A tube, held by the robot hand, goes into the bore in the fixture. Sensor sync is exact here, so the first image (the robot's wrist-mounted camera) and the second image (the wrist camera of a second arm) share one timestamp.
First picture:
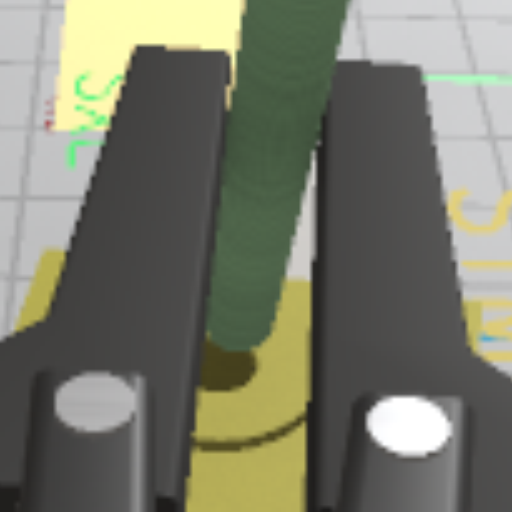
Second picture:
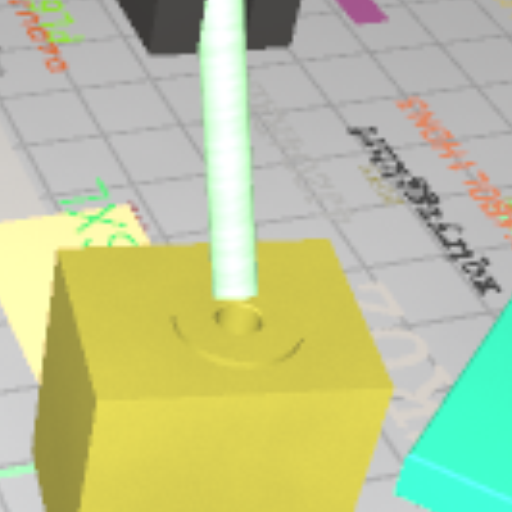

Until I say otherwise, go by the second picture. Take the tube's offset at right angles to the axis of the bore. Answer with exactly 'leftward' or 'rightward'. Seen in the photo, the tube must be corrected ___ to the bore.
rightward

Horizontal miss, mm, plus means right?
-1.3 mm

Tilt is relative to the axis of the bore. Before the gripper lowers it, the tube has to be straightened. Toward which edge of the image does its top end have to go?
Right

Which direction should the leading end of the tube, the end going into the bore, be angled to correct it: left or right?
left

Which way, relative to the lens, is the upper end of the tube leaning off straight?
Away from the lens

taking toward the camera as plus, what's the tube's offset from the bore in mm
+1.3 mm

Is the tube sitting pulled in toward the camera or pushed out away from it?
Pulled in toward the camera, 1.3 mm.
